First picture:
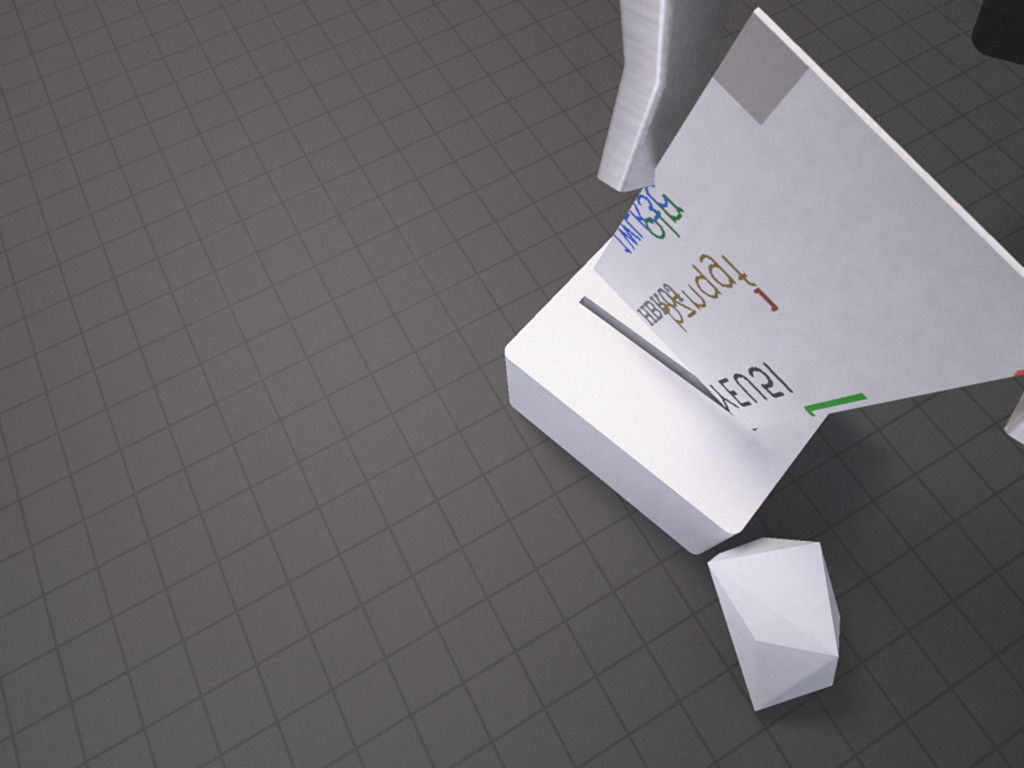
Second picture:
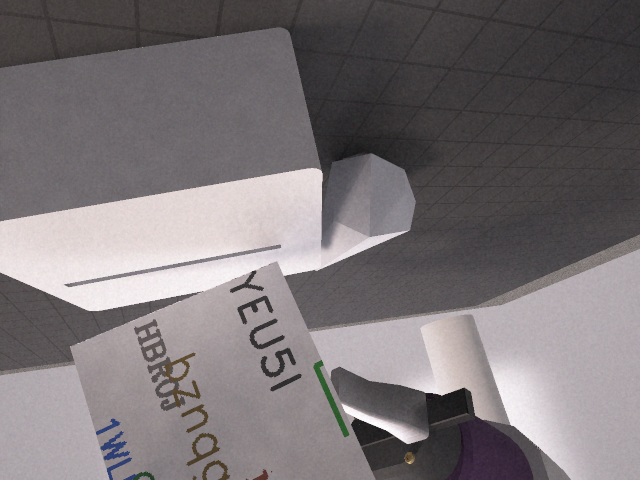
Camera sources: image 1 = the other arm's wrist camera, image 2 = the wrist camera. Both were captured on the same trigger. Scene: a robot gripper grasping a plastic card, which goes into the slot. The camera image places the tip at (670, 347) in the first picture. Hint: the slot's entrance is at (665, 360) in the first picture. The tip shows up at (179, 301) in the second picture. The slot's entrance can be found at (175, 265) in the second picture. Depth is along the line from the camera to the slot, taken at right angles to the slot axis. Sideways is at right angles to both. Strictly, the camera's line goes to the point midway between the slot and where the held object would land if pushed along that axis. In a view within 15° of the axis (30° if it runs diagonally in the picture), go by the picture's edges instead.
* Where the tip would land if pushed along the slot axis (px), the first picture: (663, 363)
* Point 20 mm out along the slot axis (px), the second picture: (181, 342)
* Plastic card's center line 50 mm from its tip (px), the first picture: (770, 281)
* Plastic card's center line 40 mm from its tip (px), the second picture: (238, 457)
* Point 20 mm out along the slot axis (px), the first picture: (682, 323)
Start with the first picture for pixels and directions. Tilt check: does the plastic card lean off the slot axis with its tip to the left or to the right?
Left
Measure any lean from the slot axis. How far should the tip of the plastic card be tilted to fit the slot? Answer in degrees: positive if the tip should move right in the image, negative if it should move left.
+12°
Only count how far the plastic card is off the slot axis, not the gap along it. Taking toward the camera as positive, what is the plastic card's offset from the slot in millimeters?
1.1 mm
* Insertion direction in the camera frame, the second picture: [-0.20, -0.91, 0.36]
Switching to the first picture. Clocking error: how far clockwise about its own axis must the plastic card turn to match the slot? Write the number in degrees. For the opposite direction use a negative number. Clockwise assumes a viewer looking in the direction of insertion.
-5
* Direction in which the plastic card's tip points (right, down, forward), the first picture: [-0.09, 0.16, 0.98]
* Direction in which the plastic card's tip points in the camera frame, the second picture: [-0.42, -0.87, 0.25]
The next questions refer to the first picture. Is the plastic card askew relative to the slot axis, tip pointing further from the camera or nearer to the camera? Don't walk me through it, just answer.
Further
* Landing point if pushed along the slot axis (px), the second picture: (176, 267)
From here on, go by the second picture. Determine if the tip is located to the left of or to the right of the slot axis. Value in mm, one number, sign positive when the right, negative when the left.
0.3
